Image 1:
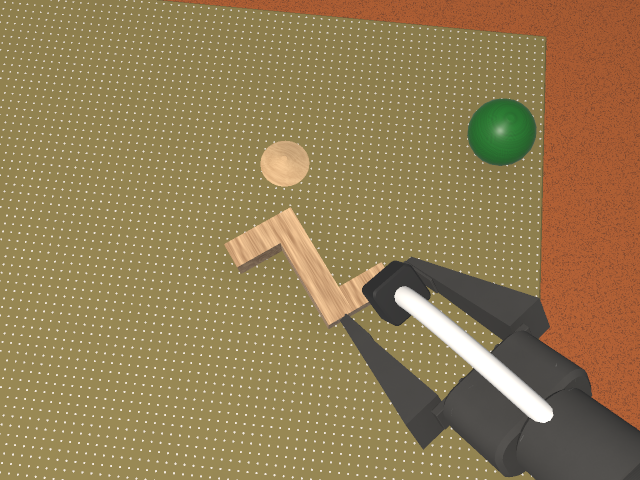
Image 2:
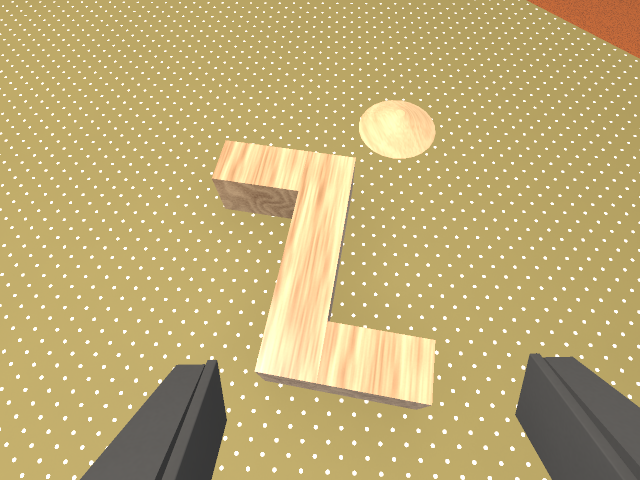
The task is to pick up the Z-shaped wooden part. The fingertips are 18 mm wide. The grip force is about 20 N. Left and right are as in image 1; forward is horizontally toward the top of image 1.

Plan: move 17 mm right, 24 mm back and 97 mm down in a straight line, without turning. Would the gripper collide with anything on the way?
No
